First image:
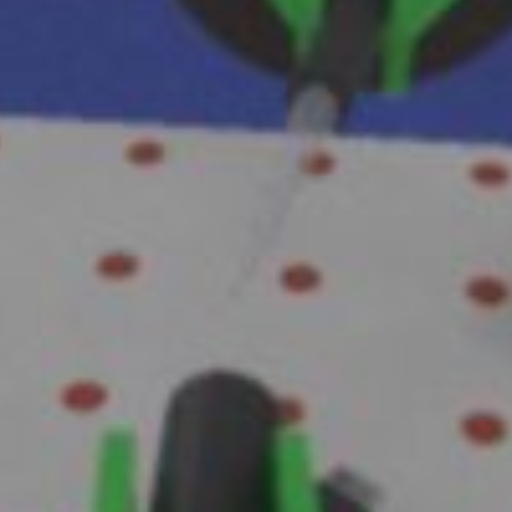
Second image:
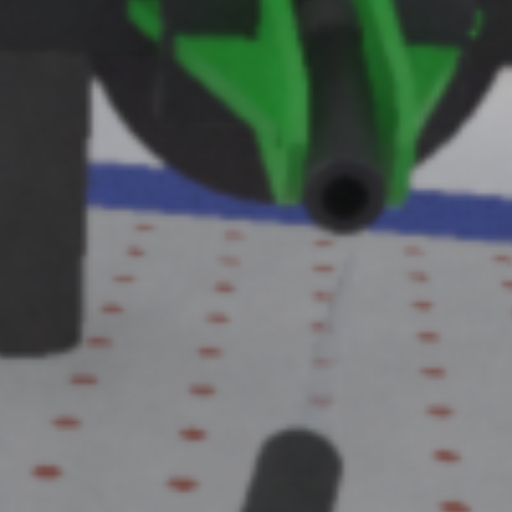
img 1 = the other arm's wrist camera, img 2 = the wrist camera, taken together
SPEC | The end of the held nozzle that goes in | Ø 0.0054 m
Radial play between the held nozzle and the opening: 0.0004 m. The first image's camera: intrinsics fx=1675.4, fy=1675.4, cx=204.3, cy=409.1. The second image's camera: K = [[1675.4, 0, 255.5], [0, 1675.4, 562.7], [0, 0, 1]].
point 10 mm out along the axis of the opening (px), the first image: (231, 355)
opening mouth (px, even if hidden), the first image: (224, 416)
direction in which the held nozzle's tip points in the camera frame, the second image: [0.16, -0.58, 0.80]
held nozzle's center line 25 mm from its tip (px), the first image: (285, 178)
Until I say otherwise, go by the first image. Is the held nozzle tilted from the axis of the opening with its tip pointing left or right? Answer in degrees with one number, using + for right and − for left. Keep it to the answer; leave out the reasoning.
-9
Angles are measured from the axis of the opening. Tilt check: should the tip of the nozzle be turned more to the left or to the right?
right
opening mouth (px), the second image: (344, 197)
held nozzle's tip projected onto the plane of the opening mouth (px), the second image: (347, 188)
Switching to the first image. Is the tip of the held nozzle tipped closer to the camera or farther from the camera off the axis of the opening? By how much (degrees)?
1° farther
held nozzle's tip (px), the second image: (353, 258)
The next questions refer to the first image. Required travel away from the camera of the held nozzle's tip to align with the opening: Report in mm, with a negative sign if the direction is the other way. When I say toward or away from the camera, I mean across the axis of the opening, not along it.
+1
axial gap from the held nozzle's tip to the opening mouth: 19 mm
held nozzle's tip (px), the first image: (236, 293)
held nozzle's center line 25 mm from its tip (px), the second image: (326, 362)
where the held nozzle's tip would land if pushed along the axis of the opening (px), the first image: (222, 404)
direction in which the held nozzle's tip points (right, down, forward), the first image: [-0.23, 0.57, -0.79]
